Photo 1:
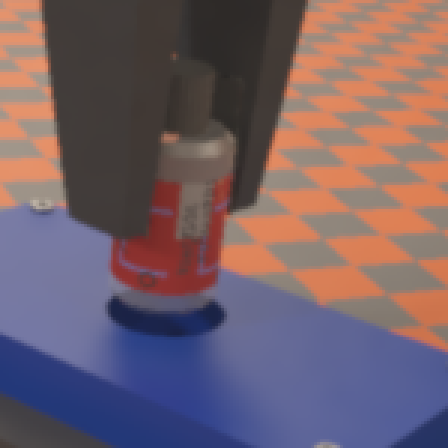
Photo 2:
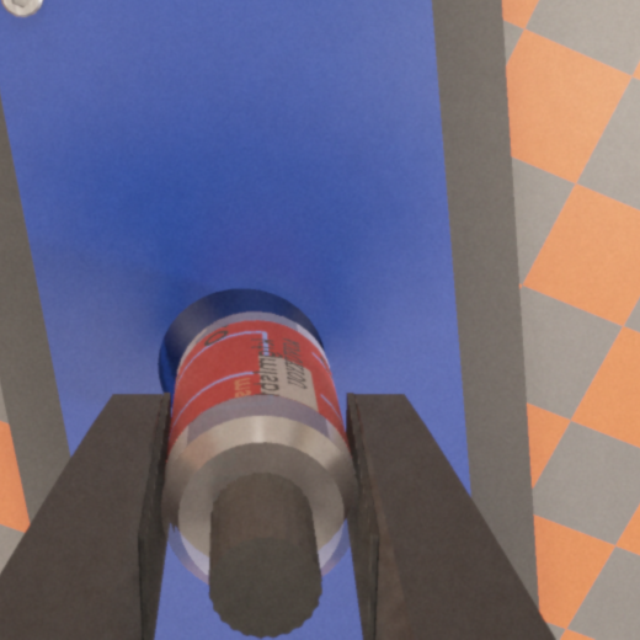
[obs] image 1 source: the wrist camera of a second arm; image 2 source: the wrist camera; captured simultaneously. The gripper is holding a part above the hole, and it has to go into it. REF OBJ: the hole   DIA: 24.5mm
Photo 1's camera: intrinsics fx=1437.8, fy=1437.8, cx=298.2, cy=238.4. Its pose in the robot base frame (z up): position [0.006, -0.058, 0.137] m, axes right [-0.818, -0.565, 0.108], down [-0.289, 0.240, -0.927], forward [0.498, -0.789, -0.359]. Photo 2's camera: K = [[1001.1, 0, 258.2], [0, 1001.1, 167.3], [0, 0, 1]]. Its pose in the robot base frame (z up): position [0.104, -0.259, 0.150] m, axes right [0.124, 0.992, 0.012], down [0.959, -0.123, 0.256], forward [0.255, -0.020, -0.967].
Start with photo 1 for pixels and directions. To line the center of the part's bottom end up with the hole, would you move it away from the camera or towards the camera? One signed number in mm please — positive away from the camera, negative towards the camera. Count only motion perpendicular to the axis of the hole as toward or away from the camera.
1.2
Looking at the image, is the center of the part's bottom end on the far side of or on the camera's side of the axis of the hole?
camera's side
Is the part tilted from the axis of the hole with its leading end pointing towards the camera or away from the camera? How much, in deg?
away, 2.7°
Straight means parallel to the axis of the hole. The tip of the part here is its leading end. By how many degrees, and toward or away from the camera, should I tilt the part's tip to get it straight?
2.7 degrees, toward the camera.
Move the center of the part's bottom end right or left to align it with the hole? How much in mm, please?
right, 1.2 mm
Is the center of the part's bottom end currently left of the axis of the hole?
yes
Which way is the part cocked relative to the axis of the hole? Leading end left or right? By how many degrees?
left, 1.4°
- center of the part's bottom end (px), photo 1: (161,294)
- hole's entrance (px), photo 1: (166,310)
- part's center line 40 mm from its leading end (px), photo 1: (182,106)
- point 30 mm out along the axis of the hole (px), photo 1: (177,170)
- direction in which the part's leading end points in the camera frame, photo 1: [-0.14, 0.91, 0.40]
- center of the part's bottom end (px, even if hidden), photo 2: (253,379)
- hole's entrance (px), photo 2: (242,367)
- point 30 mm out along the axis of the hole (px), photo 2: (241,482)
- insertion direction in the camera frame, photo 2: [-0.01, -0.26, 0.97]
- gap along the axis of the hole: 4.0 mm
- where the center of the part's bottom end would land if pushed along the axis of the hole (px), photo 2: (253,366)
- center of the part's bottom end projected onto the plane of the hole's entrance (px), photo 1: (160,312)
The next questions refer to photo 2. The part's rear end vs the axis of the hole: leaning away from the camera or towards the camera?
towards
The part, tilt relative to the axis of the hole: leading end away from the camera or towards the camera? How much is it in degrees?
away, 2.9°
